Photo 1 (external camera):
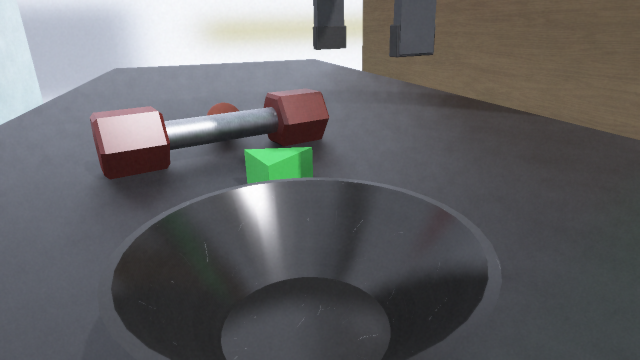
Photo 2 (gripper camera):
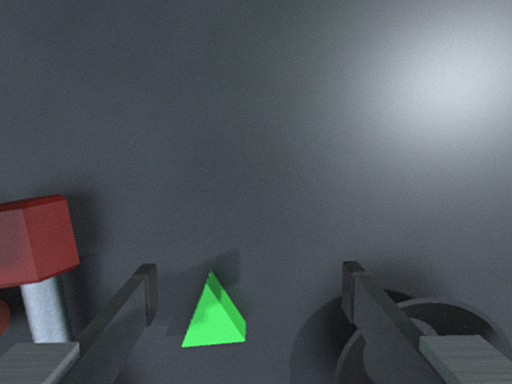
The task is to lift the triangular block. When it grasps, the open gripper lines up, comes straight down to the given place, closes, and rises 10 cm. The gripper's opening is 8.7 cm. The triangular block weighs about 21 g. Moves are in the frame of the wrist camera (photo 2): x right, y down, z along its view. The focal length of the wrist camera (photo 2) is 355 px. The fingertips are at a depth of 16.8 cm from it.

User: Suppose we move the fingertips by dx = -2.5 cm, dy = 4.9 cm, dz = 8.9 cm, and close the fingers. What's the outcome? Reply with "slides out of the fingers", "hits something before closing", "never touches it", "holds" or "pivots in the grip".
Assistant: holds

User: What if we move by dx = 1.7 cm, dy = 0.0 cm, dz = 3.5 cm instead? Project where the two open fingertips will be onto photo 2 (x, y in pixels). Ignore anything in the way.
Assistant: (204, 270) and (356, 268)

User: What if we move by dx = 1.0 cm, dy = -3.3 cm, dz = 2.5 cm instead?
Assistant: (188, 213) and (348, 211)
